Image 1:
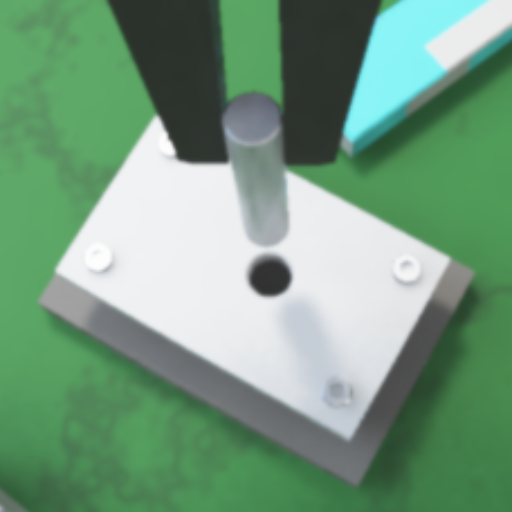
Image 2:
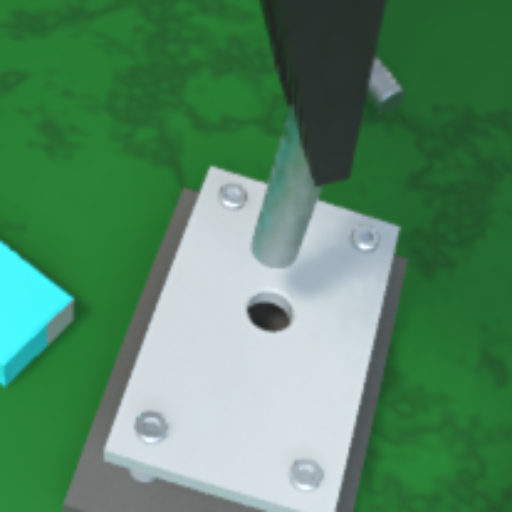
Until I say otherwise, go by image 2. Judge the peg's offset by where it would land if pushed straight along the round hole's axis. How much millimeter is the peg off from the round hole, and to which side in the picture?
2.3 mm to the left

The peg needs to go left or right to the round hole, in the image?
Right

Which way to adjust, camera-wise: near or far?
Far.

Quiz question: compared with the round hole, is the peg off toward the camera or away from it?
Toward it
